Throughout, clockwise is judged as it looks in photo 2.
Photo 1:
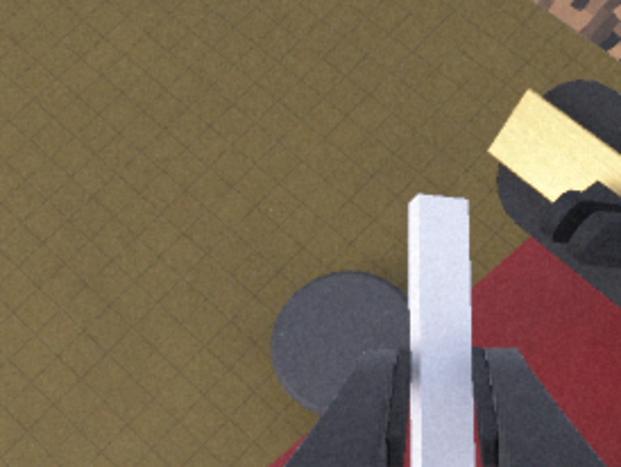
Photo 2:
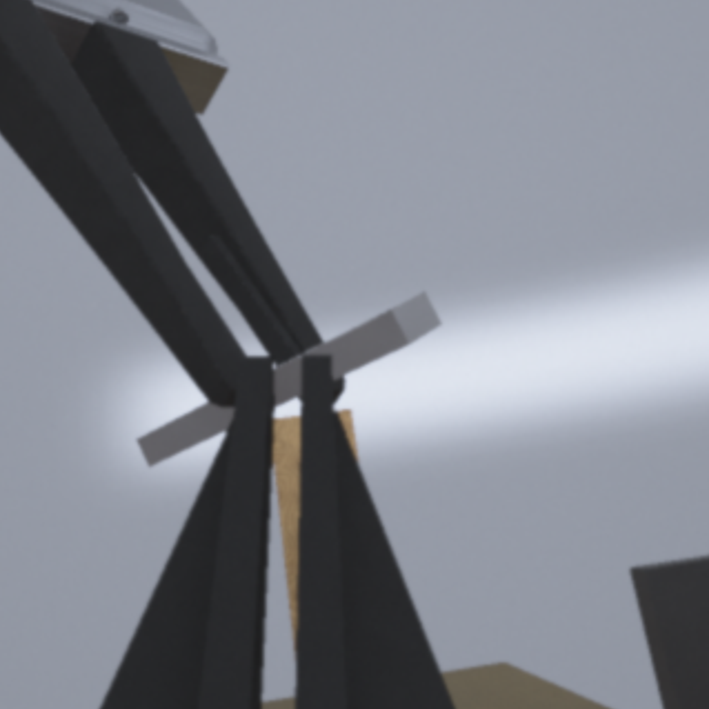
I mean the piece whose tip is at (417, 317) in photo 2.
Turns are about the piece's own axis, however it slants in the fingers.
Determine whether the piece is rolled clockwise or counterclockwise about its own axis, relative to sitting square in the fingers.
counterclockwise

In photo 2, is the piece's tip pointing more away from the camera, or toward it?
toward
